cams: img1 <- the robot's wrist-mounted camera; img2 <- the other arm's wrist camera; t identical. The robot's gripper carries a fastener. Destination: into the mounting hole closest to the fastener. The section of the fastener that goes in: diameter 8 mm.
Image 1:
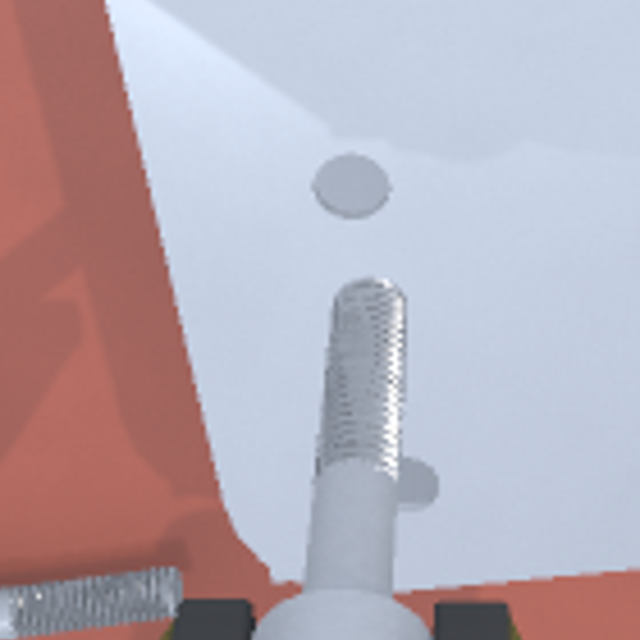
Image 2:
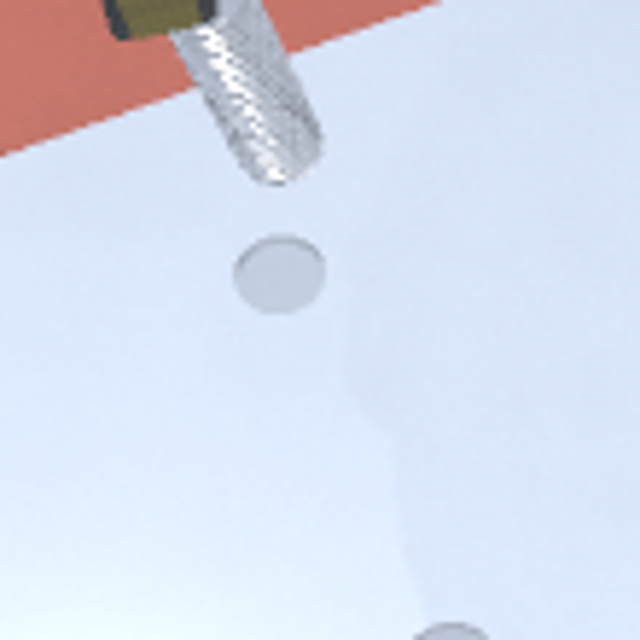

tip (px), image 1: (370,303)
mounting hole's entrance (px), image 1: (351,187)
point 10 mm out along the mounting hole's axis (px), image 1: (346,231)
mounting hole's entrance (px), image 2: (280,274)
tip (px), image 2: (281,147)
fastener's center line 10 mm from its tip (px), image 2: (251,88)
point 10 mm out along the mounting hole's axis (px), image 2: (267,223)
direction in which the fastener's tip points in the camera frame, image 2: [0.12, 0.35, 0.93]
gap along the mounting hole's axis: 28.4 mm
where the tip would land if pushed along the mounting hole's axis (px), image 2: (315,301)
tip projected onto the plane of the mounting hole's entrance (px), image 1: (384,167)

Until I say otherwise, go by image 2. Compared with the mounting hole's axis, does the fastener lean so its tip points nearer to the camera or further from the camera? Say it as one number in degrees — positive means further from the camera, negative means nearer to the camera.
0

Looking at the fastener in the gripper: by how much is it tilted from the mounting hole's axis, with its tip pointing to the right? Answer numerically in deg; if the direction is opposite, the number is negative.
8

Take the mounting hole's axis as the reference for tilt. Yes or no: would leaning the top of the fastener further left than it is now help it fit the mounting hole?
no

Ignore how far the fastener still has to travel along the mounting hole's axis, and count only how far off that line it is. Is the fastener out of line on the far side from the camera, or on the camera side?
On the camera side, 3.8 mm.

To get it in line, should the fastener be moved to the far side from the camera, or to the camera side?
To the far side from the camera, 3.8 mm.
